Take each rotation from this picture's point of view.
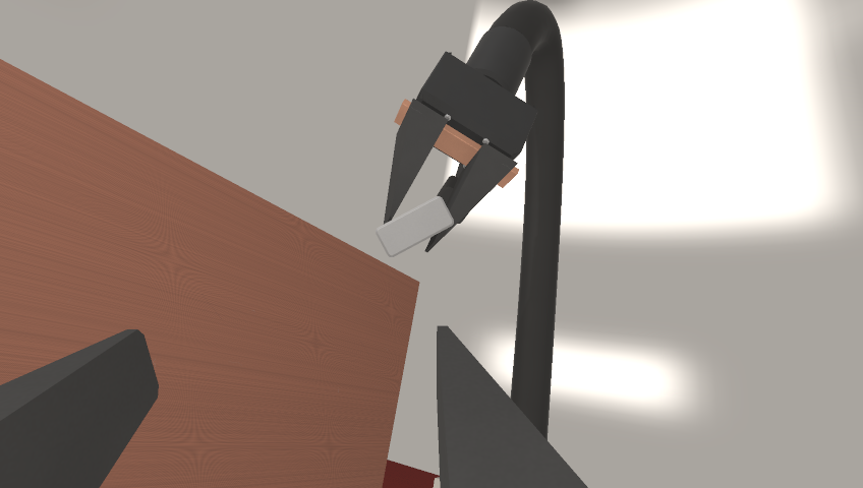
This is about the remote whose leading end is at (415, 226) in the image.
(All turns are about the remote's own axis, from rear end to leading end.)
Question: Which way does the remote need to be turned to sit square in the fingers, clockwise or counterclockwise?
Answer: counterclockwise
